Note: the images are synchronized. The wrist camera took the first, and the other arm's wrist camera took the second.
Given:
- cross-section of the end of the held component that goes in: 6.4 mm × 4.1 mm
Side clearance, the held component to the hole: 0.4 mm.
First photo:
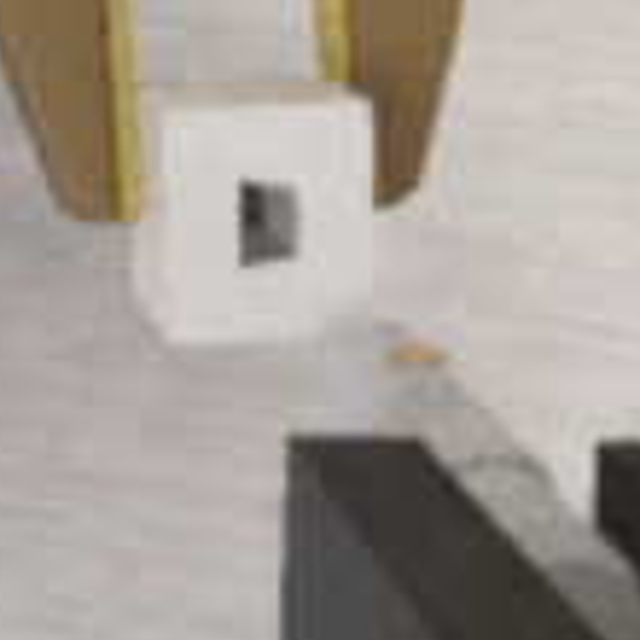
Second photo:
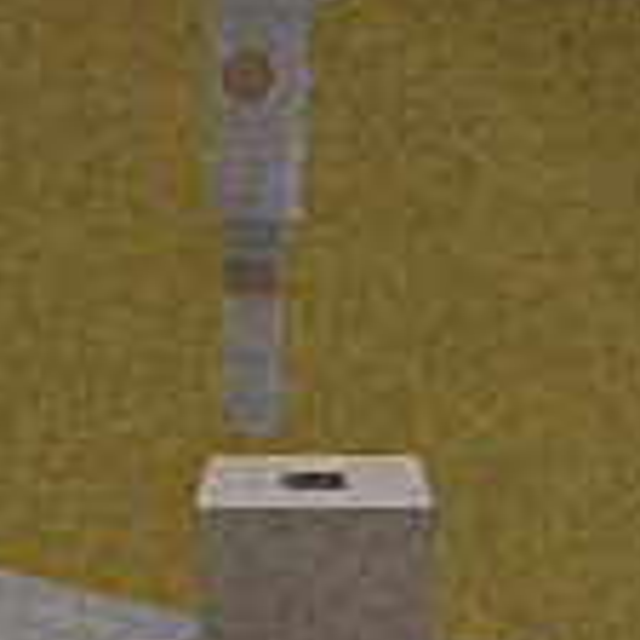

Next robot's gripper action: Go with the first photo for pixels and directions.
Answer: Turn the held component 3 degrees anticlockwise, as seen from its tail end. Move the held component 6 mm to the left and 11 mm toward the top of the picture. Then slide it straight in.
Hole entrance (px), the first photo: (269, 223)
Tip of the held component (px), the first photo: (343, 356)
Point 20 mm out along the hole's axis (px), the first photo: (317, 266)
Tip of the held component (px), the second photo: (249, 424)
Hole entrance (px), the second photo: (314, 479)
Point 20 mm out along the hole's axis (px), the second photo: (314, 211)
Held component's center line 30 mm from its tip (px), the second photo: (257, 42)
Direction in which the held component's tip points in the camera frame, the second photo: [-0.03, 0.98, 0.20]
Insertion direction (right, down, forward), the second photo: [0.00, 0.98, 0.22]
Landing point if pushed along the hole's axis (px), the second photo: (249, 453)
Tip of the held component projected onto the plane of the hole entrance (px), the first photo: (337, 350)
